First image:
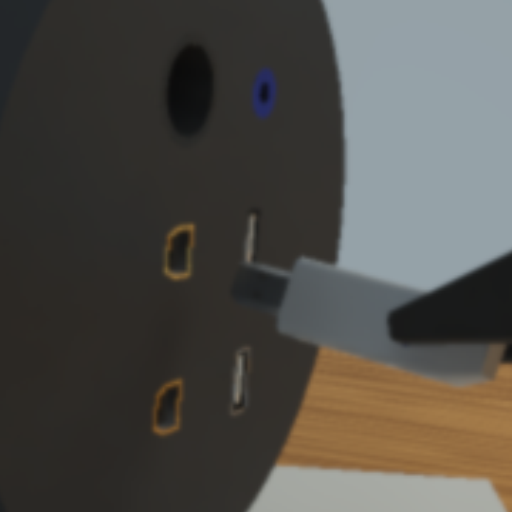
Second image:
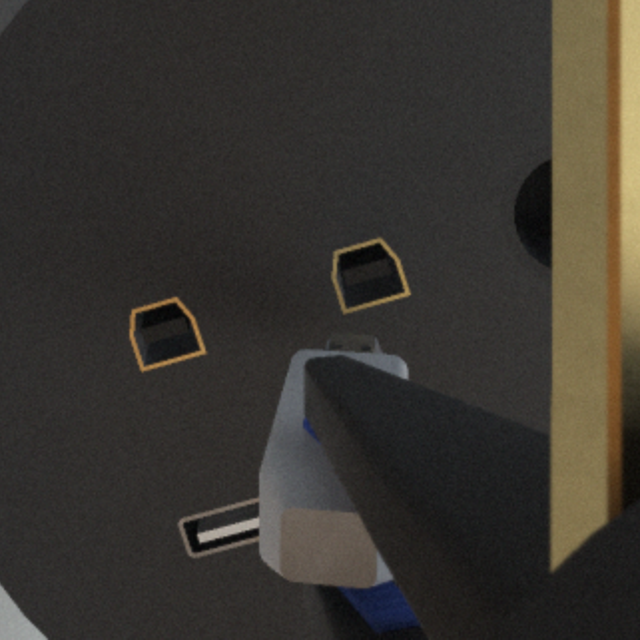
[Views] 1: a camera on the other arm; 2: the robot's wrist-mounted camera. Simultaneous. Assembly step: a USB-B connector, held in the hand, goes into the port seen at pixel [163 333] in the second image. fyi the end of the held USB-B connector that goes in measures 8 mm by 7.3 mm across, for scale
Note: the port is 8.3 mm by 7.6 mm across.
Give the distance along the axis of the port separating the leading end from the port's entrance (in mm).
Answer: 10 mm
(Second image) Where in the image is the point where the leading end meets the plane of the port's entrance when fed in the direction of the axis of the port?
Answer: (348, 329)
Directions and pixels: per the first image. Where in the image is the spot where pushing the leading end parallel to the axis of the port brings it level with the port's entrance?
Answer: (195, 274)
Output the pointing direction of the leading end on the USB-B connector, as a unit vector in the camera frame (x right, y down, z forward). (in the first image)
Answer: [-0.85, -0.23, 0.48]
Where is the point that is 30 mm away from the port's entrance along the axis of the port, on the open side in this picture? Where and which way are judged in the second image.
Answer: (142, 439)
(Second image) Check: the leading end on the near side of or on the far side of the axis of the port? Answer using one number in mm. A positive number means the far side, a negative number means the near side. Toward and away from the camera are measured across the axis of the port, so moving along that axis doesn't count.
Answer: -2
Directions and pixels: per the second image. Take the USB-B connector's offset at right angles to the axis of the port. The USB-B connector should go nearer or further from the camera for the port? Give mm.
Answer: Further, 2 mm.
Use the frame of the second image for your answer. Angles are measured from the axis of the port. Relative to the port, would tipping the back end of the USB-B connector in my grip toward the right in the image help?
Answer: Yes
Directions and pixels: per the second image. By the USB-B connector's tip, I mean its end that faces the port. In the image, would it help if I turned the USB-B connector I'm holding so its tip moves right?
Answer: No
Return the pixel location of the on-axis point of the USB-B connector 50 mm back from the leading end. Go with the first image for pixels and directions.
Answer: (489, 352)
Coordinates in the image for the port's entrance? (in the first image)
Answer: (167, 408)
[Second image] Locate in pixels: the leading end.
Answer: (353, 362)
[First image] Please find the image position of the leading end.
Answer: (244, 282)
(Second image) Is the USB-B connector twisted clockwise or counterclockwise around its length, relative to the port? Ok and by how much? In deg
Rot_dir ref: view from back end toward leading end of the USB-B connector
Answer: Clockwise, 18°
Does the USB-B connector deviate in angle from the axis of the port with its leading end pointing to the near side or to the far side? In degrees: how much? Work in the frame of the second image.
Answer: Far side, 6°
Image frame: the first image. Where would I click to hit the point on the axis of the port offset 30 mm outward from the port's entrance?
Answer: (315, 439)
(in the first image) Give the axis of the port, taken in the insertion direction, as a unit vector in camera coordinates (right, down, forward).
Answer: [-0.92, -0.15, 0.37]
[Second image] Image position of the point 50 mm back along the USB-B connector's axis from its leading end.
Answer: (328, 542)
